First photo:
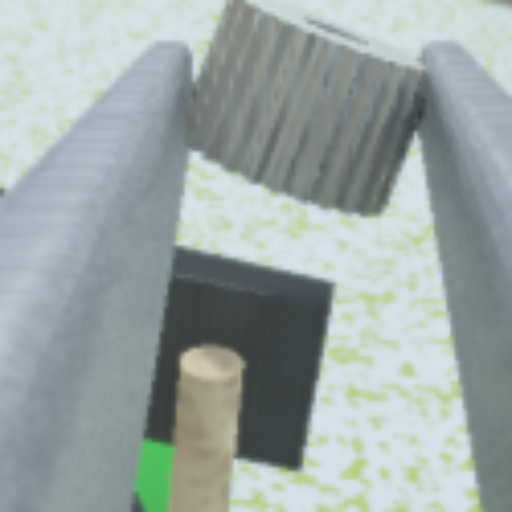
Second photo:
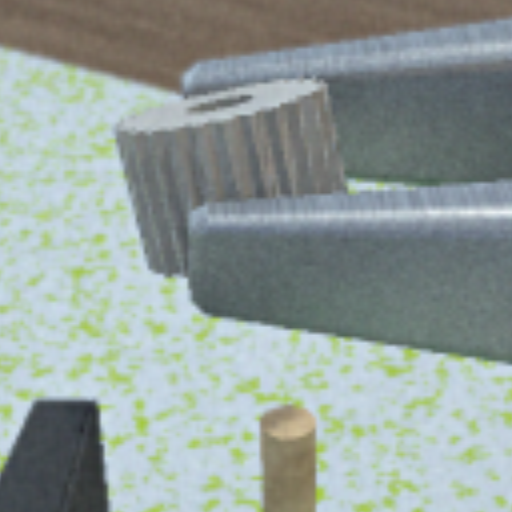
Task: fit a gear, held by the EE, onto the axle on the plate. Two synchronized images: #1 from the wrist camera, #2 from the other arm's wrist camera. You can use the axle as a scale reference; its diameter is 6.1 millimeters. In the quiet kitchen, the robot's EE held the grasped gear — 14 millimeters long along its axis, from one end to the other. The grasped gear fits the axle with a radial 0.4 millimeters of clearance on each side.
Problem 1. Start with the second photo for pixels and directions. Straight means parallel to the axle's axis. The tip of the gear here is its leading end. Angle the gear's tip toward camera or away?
away

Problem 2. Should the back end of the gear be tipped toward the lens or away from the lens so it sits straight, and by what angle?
Toward the lens, 15°

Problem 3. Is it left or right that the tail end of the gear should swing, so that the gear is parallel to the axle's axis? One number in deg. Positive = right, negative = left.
10

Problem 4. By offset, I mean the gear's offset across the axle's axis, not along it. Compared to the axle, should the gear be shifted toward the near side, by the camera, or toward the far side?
Toward the near side, 4.7 mm.
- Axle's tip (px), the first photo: [212, 362]
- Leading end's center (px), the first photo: [280, 169]
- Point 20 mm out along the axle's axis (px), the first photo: [229, 170]
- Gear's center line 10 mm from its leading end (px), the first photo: [318, 73]
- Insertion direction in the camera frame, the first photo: [-0.10, 0.97, 0.23]
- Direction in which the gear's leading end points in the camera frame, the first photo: [-0.36, 0.93, 0.05]
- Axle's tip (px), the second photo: [287, 421]
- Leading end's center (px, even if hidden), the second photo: [250, 244]
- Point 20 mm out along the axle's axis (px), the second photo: [284, 260]
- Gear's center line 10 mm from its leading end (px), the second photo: [229, 148]
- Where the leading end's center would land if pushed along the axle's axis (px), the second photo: [256, 397]
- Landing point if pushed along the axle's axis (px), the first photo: [262, 350]
